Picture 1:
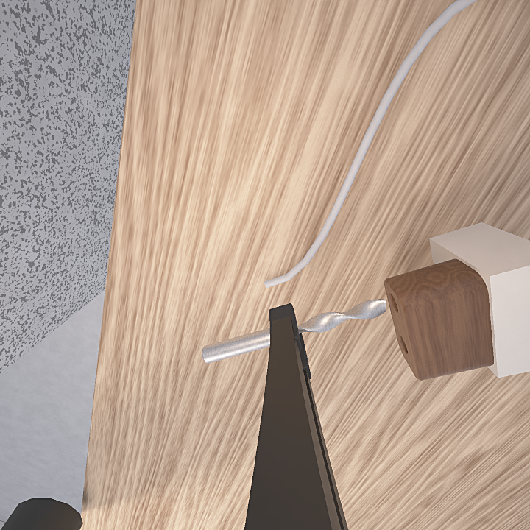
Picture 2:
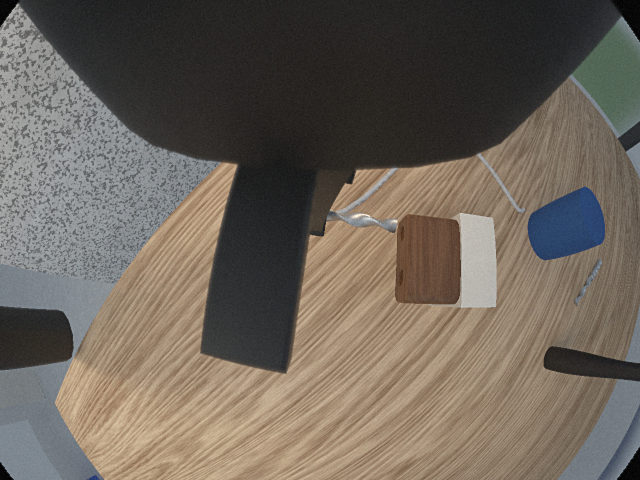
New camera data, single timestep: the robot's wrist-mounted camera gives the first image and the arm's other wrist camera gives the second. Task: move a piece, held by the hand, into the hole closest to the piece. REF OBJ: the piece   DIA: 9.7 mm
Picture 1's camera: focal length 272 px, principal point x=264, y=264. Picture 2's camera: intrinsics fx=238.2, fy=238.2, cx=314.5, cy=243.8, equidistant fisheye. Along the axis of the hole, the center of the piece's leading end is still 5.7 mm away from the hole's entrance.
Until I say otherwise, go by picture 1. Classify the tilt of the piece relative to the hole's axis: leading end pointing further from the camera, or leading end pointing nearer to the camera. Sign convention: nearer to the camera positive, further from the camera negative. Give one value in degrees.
-5
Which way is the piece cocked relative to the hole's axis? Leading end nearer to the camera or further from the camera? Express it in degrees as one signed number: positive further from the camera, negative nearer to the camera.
+5
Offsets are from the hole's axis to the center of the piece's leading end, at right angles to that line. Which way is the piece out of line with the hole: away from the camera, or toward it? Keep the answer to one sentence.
It is out of line toward the camera.
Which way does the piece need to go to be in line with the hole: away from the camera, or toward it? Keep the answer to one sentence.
It needs to go away from the camera.
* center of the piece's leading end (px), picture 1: x=384, y=305
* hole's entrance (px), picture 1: x=393, y=302
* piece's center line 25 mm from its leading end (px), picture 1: x=337, y=318
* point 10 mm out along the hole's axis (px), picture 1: x=374, y=307
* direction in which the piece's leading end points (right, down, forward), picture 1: [0.95, -0.29, -0.11]
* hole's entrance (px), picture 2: x=401, y=233
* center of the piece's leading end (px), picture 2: x=395, y=226
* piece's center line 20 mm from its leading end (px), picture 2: x=366, y=221
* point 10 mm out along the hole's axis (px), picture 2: x=387, y=232
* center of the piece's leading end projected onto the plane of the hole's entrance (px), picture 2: x=404, y=226
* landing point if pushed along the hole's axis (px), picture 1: x=396, y=302
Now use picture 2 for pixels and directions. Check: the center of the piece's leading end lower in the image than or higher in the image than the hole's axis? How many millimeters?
5 mm higher
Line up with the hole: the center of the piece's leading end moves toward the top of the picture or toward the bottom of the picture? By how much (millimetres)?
5 mm down
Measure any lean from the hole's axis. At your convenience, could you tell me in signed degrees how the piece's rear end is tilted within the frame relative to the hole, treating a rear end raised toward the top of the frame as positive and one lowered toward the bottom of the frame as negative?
+4°
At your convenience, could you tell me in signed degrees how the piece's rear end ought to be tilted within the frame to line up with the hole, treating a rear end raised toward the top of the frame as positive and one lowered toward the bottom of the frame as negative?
-4°
